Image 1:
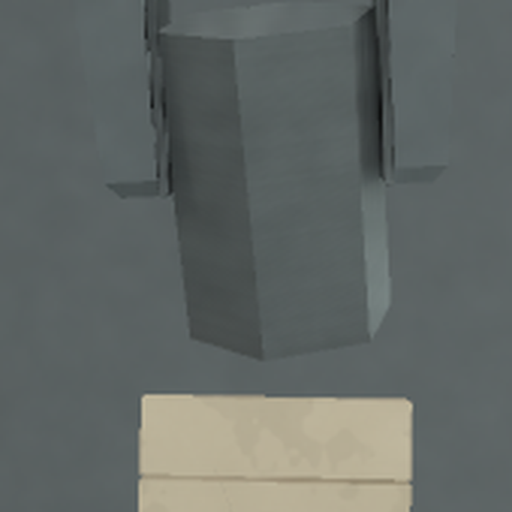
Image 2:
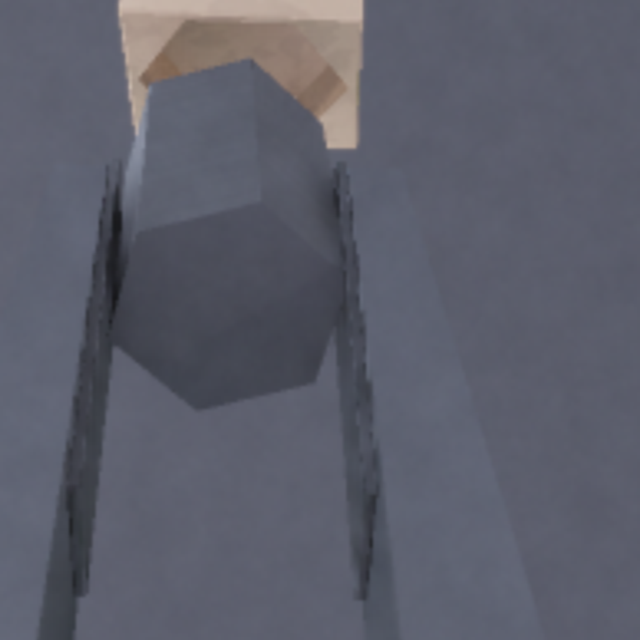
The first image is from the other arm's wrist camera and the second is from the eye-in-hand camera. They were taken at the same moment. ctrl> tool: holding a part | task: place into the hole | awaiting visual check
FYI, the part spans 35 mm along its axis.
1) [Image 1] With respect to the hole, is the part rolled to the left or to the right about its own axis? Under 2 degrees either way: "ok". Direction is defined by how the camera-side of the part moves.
right
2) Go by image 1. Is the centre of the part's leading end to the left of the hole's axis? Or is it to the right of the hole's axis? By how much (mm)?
2 mm right
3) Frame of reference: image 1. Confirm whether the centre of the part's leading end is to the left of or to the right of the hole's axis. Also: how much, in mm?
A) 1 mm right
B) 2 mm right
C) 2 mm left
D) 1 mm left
B
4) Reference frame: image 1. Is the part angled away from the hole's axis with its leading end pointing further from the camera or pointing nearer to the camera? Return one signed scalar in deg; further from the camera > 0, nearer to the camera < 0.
+26
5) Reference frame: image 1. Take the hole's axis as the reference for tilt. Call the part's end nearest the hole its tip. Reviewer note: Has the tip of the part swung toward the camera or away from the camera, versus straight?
The tip has swung 26° away from the camera.
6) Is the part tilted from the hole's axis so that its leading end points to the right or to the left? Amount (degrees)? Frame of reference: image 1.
6 degrees right
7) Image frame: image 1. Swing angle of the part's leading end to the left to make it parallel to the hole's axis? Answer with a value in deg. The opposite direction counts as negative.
+6
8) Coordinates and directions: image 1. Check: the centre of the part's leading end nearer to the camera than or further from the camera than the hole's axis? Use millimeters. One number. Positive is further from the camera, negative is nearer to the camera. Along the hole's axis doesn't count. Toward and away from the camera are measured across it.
+1
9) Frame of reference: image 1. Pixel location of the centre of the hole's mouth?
[277, 400]
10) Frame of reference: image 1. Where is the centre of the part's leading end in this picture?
[292, 320]
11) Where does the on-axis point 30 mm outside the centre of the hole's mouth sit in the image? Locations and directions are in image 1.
[282, 147]
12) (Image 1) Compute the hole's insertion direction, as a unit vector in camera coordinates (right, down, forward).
[-0.02, 1.00, -0.06]
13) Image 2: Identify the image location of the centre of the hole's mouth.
[242, 83]
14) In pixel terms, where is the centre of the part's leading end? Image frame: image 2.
[224, 148]
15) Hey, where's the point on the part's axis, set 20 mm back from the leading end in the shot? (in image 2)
[226, 231]
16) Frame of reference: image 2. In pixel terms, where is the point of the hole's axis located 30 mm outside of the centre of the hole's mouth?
[222, 292]
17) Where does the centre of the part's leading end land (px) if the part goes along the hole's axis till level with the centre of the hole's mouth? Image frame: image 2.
[230, 87]
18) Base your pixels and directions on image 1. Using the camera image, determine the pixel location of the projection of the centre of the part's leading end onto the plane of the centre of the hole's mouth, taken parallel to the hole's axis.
[290, 400]
